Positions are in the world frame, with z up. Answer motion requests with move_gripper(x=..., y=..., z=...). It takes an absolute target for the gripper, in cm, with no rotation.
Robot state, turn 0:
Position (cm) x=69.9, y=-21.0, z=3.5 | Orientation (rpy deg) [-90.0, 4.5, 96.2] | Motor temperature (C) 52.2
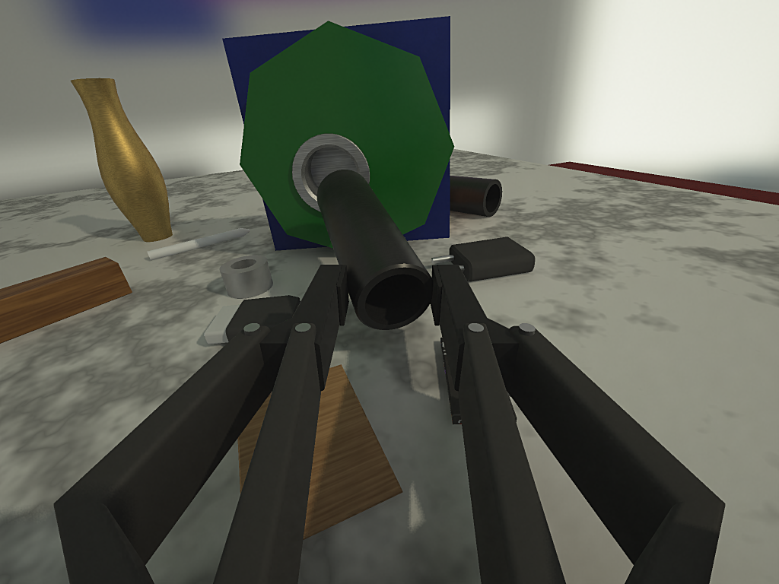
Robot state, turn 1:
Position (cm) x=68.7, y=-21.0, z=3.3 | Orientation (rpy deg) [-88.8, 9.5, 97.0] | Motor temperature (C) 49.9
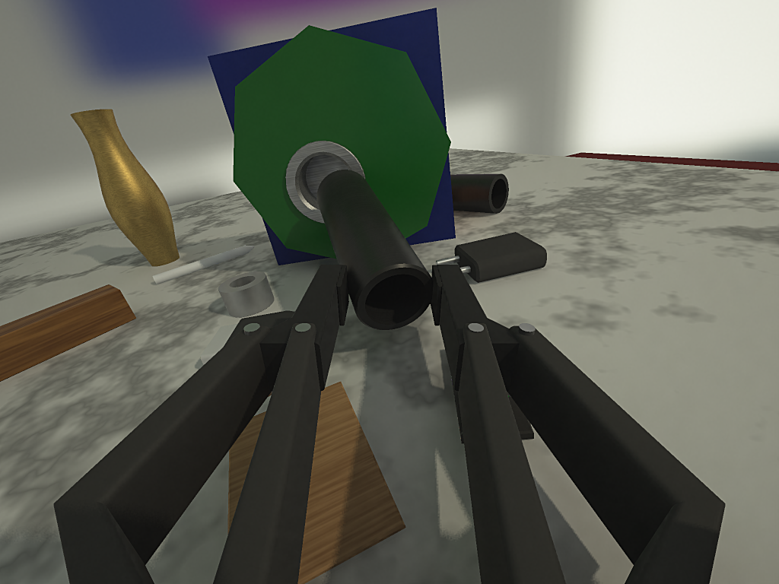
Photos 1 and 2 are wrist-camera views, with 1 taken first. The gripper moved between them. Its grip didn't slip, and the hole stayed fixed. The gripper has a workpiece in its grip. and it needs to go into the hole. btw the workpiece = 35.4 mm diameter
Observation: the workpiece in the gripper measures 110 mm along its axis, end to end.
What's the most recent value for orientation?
[-88.8, 9.5, 97.0]
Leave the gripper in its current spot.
move_gripper(x=68.7, y=-21.0, z=3.3)
